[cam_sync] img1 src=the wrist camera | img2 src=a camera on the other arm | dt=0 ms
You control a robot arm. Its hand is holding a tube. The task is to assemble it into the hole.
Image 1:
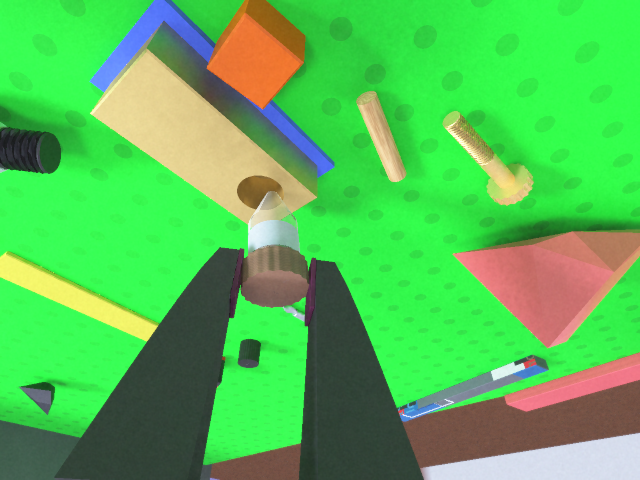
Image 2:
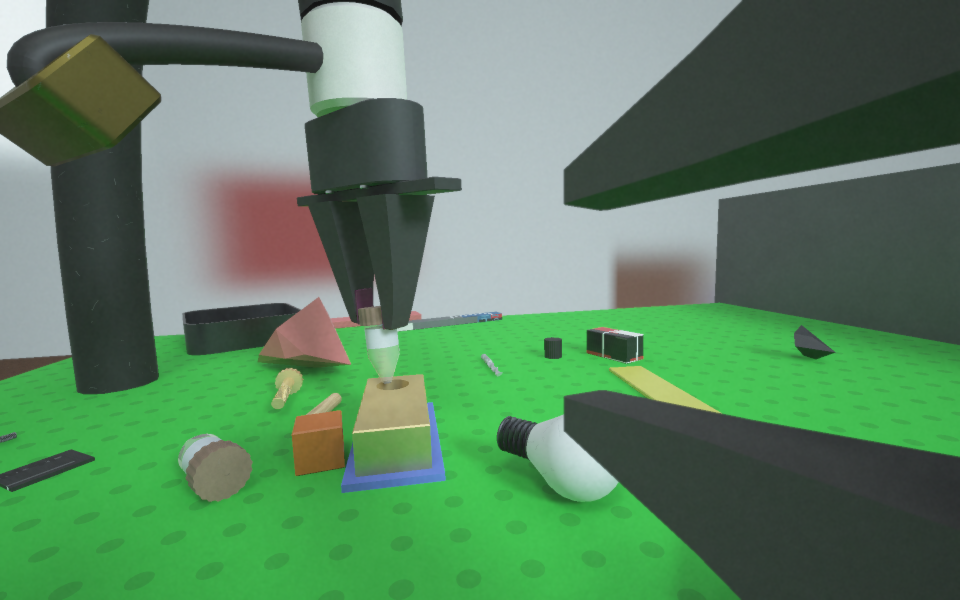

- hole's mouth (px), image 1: (260, 193)
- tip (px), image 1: (272, 194)
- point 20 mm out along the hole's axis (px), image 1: (255, 229)
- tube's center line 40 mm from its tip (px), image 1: (274, 273)
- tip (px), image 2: (387, 382)
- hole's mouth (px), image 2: (392, 384)
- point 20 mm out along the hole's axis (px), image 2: (390, 352)
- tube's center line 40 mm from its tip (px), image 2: (379, 317)
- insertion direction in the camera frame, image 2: [0.03, 0.99, 0.13]
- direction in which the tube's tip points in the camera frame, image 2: [0.11, 0.99, 0.06]
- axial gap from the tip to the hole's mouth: 0 mm
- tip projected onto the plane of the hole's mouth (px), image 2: (387, 383)
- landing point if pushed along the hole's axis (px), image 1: (272, 194)
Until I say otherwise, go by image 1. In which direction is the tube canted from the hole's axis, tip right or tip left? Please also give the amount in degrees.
left, 6 degrees
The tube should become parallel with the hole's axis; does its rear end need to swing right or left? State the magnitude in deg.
left, 6 degrees
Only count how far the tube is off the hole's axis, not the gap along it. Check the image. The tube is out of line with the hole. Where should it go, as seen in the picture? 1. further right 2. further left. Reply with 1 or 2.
2
